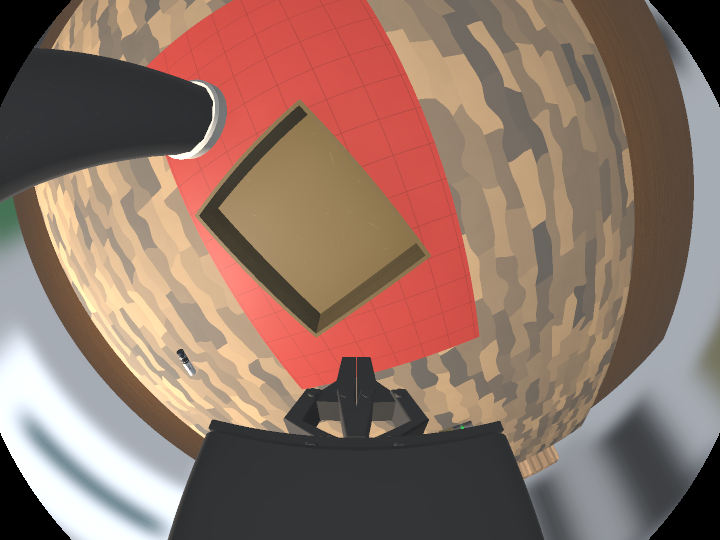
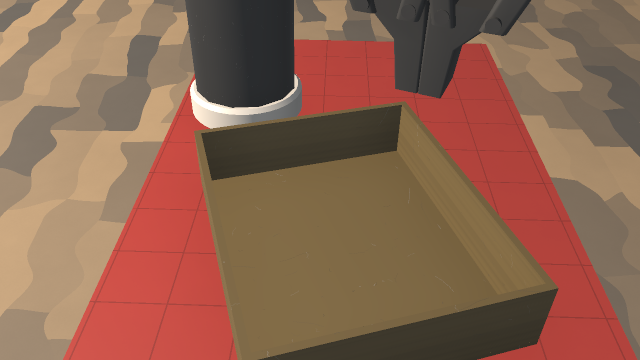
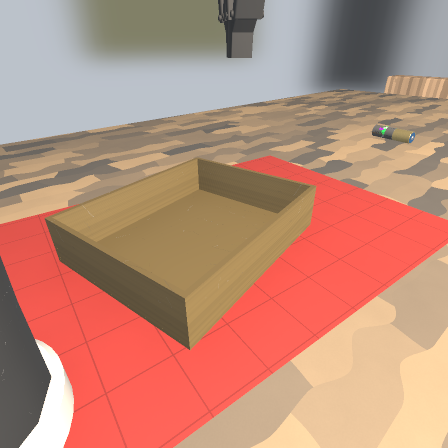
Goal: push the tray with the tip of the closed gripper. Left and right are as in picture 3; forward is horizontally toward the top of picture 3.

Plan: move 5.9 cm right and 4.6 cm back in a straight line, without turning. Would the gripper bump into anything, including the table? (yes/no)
no
